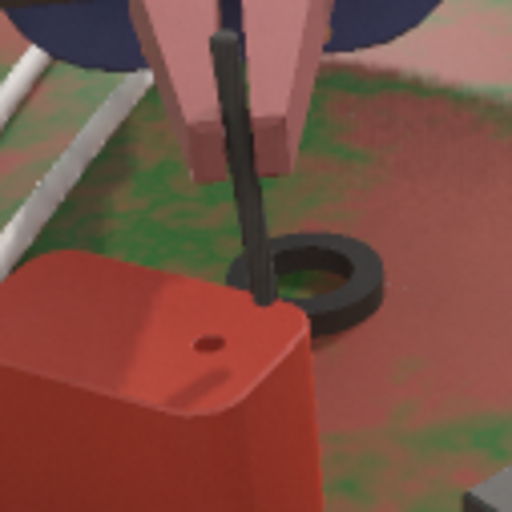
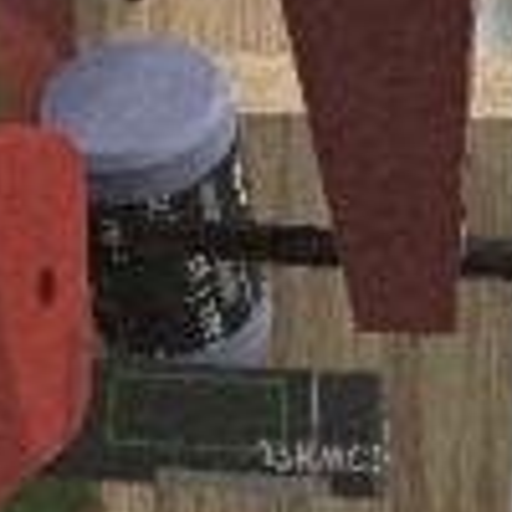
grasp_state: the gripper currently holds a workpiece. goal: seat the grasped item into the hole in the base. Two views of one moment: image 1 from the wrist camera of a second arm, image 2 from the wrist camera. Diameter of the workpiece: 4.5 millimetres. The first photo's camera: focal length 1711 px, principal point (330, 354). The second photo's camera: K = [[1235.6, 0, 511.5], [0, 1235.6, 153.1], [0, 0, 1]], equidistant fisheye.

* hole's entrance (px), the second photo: (48, 290)
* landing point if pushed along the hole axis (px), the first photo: (269, 339)
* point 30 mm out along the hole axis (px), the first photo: (189, 189)
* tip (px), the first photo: (265, 302)
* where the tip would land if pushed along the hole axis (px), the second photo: (75, 231)
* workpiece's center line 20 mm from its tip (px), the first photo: (249, 199)
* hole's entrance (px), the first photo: (208, 343)
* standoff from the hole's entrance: 7.5 mm
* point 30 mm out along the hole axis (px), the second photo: (317, 303)
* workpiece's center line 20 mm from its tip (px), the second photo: (307, 246)
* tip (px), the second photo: (137, 234)
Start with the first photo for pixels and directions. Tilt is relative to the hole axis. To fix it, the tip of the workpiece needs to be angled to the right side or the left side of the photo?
It needs to be angled to the left side.
